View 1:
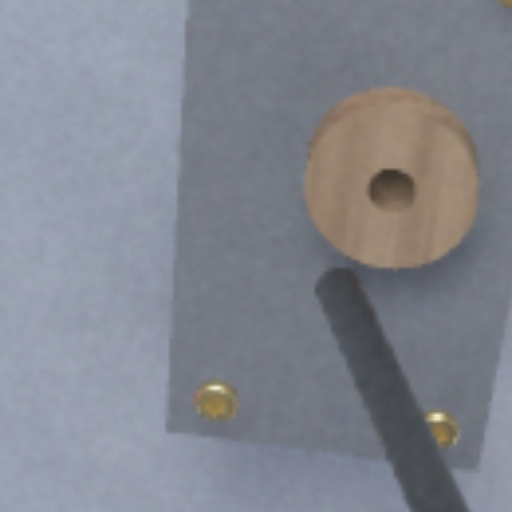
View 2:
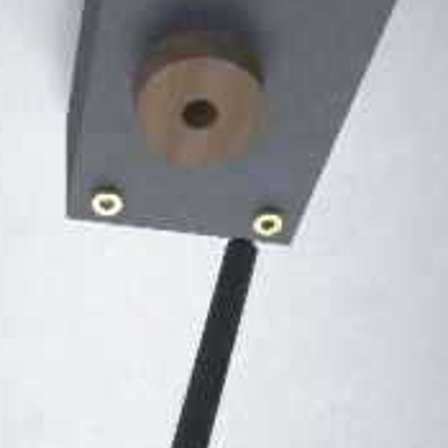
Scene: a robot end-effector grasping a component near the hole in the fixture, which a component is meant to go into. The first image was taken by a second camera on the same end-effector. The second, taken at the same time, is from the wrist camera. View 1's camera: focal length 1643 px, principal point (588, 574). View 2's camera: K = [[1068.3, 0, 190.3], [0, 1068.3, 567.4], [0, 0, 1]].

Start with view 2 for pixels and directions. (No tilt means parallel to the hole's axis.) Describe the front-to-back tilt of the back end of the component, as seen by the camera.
Leaning toward the camera
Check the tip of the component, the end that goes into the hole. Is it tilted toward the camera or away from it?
Away from it
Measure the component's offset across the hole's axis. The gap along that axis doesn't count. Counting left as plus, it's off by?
-4.0 mm
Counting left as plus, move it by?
4.0 mm
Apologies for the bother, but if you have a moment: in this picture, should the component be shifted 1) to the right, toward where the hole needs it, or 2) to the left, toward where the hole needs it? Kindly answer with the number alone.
2
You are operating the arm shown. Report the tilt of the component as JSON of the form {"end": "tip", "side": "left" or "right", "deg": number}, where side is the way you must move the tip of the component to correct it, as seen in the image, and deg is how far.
{"end": "tip", "side": "left", "deg": 15.5}
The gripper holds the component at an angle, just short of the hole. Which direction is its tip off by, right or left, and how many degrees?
Right, 15.5 degrees
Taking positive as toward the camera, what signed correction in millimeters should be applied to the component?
+1.8 mm
